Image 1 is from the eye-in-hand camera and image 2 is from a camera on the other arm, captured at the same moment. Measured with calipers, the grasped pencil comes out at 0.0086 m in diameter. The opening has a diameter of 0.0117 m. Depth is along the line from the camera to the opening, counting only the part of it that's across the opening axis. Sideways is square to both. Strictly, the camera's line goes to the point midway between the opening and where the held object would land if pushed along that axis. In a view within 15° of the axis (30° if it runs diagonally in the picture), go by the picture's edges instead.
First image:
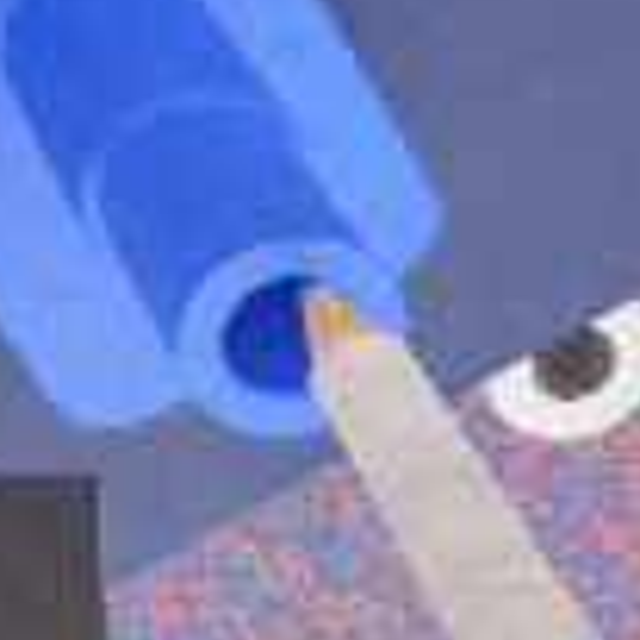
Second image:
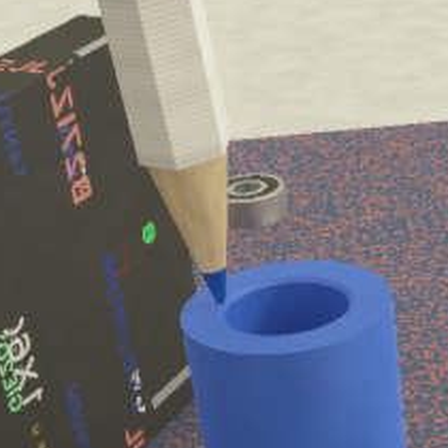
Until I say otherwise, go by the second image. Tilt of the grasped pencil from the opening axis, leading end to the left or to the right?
right
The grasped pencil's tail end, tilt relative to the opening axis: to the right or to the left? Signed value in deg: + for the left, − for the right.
3
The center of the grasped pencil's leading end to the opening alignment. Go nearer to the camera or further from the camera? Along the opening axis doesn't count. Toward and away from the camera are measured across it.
nearer
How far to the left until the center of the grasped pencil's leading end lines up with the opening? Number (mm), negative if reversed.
-6
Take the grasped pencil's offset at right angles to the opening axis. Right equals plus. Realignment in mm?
6 mm
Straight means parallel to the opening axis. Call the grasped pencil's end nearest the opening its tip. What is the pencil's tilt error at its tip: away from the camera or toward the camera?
The tip is off by 3° away from the camera.
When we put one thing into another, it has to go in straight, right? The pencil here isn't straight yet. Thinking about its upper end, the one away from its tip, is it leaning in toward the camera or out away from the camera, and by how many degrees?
In toward the camera, 3 degrees.
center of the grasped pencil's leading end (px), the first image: [303, 275]
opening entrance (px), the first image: [291, 338]
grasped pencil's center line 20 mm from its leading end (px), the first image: [387, 414]
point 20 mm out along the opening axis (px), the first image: [390, 493]
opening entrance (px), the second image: [286, 304]
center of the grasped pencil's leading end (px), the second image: [221, 302]
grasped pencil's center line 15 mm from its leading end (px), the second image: [185, 150]
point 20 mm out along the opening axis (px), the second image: [256, 88]
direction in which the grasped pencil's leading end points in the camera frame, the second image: [0.14, 0.77, 0.63]
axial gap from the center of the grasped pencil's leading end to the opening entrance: 0 mm
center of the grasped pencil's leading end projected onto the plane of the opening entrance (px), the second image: [221, 303]
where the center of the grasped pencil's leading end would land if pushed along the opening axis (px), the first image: [302, 273]
